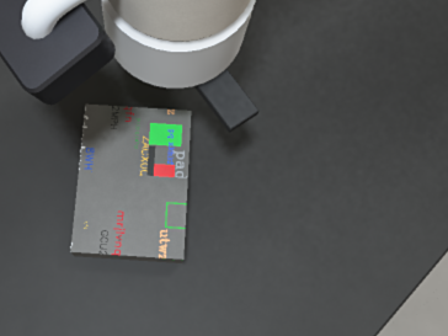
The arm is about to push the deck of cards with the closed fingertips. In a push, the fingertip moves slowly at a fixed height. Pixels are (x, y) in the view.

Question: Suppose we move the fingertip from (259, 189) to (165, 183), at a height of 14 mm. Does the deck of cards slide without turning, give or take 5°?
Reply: Yes.

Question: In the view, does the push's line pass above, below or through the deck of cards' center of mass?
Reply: Through it

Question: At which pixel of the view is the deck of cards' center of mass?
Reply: (133, 183)

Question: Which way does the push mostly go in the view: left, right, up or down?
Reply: left
